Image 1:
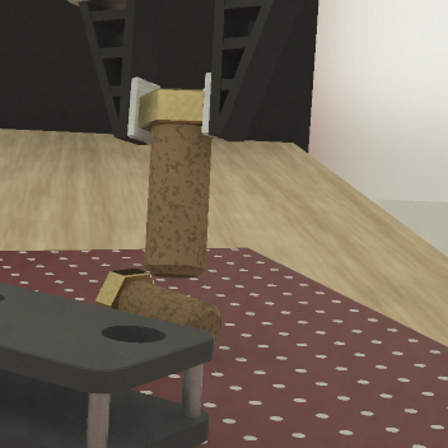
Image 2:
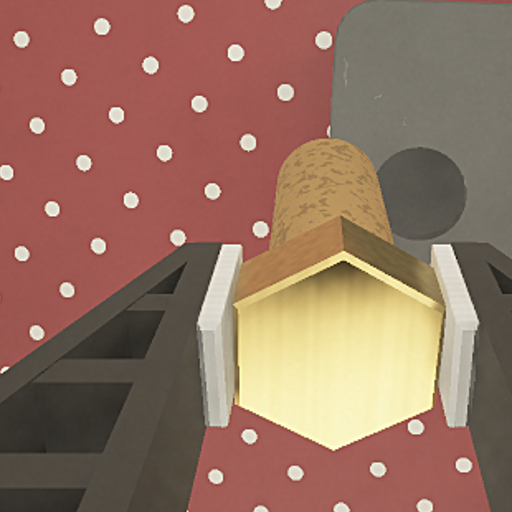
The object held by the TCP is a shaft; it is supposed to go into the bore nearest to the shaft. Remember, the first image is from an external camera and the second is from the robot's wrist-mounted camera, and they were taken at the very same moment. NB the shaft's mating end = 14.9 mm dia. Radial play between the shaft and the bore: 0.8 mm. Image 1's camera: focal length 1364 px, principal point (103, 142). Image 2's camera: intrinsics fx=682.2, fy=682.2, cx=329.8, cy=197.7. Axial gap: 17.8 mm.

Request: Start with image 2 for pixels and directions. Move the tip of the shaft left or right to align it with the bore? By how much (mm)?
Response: Right, 13.6 mm
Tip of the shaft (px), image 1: (174, 276)
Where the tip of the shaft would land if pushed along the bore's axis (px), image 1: (170, 347)
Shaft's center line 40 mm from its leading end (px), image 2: (336, 332)

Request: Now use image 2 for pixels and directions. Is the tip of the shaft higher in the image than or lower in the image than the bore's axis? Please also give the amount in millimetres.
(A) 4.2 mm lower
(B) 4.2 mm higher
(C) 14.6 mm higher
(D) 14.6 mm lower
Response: B

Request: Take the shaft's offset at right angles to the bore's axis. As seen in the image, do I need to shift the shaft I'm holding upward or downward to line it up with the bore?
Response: downward
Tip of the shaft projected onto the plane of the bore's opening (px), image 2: (341, 169)
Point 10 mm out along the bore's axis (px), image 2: (418, 203)
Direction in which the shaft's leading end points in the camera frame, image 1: [-0.06, 0.98, -0.18]
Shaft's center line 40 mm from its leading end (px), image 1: (182, 114)
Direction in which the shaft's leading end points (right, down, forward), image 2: [-0.03, -0.39, 0.92]
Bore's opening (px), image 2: (418, 194)
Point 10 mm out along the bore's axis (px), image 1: (135, 295)
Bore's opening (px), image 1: (133, 333)

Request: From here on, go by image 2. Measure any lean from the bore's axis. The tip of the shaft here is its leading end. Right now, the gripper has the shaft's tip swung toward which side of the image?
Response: Left

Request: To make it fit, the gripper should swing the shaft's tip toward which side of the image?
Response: Right
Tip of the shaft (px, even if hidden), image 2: (327, 181)

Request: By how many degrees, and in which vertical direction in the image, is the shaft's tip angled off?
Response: 14° up
